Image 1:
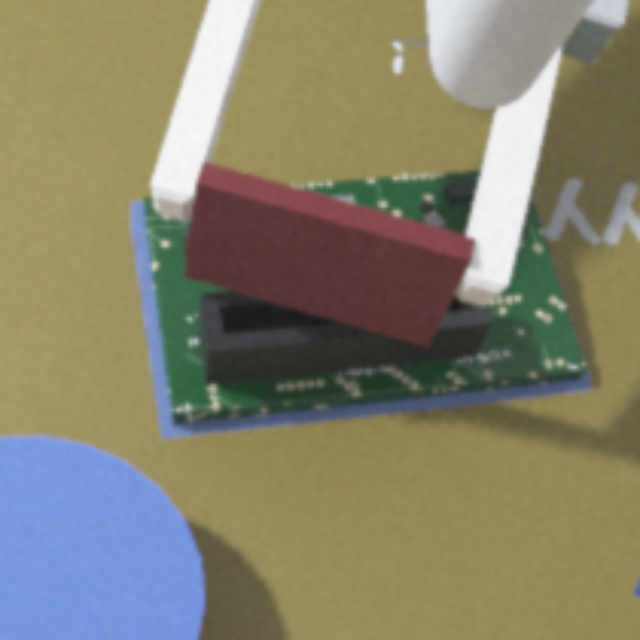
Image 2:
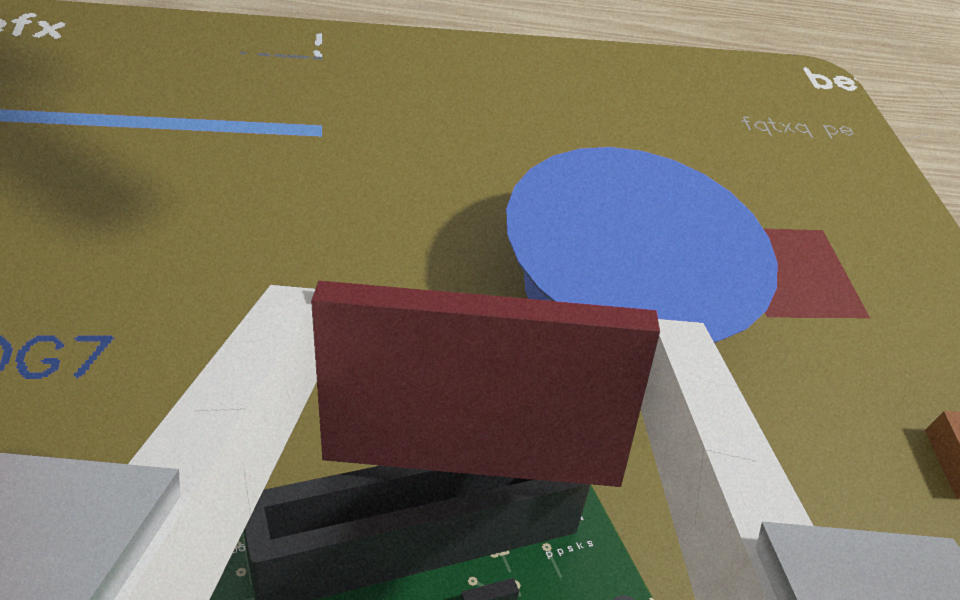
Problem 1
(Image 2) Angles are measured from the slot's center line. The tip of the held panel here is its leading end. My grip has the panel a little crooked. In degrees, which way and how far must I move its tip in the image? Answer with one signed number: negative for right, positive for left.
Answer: 2°
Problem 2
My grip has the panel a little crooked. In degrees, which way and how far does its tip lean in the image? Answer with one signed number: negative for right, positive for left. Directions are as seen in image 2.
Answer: -2°
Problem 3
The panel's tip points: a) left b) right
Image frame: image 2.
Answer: b
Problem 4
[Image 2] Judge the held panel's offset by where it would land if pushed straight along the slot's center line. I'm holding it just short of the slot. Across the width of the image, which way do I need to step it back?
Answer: To the left.
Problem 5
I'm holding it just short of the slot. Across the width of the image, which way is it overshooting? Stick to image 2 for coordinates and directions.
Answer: To the right.
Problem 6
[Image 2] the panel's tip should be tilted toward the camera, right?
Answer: no
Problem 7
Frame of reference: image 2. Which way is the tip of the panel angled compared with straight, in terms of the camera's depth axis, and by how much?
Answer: Toward the camera, 2°
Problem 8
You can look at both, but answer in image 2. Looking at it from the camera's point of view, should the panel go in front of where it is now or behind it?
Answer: front
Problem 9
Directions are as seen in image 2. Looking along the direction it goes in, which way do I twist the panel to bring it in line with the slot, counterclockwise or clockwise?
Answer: Twist it 23° counterclockwise.
